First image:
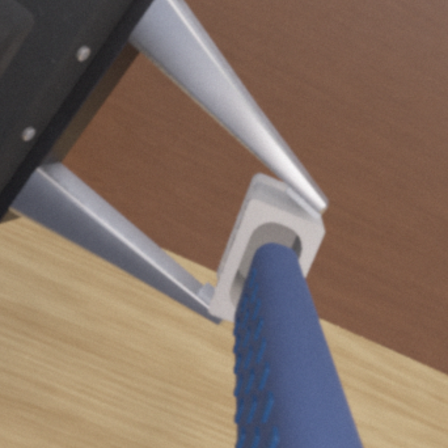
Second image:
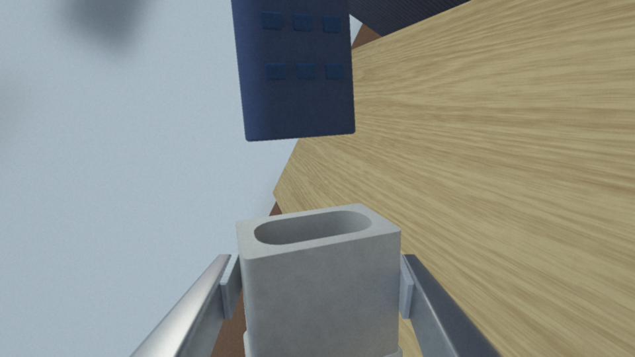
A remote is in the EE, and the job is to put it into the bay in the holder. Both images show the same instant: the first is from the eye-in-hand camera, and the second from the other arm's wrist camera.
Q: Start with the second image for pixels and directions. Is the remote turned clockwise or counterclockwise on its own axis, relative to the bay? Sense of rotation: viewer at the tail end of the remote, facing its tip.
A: counterclockwise
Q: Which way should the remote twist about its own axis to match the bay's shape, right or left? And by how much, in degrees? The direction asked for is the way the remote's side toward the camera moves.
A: left, 3.2 degrees
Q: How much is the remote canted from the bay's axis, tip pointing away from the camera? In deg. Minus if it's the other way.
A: -5.0
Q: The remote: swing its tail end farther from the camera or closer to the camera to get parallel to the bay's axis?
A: closer
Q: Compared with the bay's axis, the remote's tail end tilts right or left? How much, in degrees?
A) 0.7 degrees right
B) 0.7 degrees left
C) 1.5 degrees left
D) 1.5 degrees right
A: C
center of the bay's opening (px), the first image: (265, 271)
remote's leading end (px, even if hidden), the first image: (265, 290)
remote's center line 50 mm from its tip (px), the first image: (277, 359)
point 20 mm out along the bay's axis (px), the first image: (263, 288)
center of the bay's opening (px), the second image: (313, 225)
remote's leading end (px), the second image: (302, 137)
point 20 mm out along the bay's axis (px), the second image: (311, 162)
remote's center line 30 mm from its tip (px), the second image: (293, 28)
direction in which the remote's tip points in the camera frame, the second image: [0.07, 0.99, 0.15]
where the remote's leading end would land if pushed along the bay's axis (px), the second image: (306, 226)
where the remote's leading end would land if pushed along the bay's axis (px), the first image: (267, 265)
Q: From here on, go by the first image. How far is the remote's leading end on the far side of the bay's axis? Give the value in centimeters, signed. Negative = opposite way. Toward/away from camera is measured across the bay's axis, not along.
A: -0.22
